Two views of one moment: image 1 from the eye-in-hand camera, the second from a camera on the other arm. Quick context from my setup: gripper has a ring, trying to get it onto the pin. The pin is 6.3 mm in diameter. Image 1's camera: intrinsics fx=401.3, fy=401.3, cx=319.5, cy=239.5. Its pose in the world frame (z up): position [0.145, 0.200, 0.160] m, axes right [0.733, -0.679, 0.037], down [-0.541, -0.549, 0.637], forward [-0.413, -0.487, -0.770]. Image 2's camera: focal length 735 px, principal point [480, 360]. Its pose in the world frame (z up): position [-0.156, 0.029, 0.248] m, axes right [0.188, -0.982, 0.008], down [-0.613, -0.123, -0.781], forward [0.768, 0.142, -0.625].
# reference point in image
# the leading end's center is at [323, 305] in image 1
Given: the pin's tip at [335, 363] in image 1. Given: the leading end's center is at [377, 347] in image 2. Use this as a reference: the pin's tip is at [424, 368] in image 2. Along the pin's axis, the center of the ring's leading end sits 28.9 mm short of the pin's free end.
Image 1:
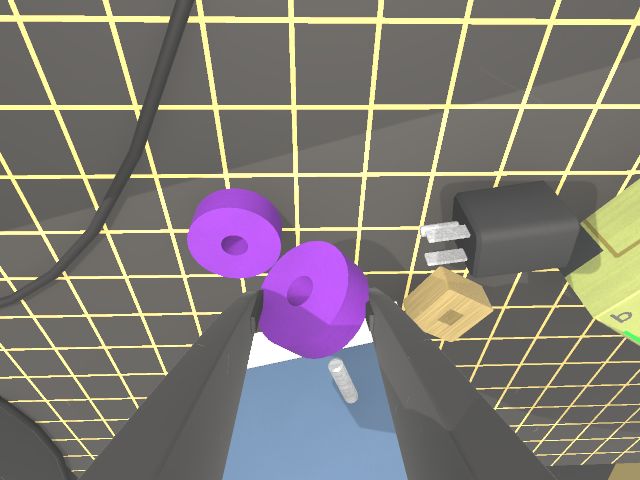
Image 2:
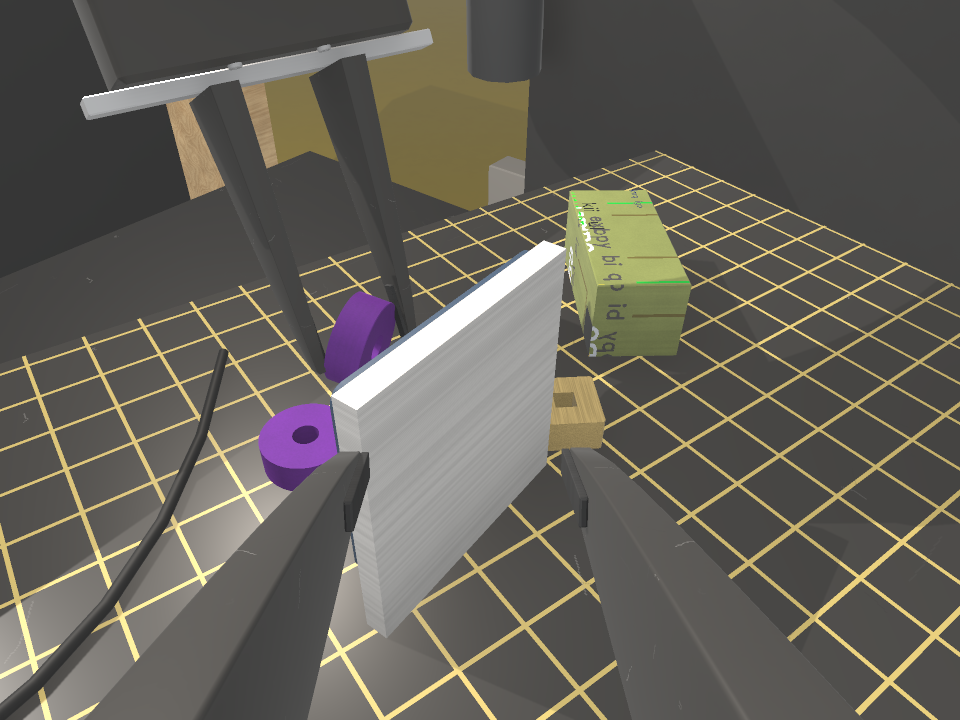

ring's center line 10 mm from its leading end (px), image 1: [306, 295]
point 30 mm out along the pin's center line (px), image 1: [312, 318]
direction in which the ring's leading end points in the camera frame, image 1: [0.57, 0.48, 0.67]
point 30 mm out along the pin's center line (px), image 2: [367, 340]
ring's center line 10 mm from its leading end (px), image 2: [355, 339]
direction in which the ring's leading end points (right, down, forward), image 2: [0.93, 0.34, -0.11]
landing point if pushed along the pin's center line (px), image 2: [431, 374]
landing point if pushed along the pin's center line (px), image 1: [343, 350]

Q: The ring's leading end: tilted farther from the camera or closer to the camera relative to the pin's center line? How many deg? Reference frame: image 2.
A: 21° farther

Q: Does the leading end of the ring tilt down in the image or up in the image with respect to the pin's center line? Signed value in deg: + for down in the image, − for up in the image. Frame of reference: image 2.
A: -6

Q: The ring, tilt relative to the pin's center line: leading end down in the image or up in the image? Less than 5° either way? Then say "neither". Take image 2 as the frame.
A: up

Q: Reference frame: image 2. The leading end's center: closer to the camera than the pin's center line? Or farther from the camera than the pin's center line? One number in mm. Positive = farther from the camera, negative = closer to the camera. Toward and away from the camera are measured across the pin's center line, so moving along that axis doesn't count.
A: 6.7
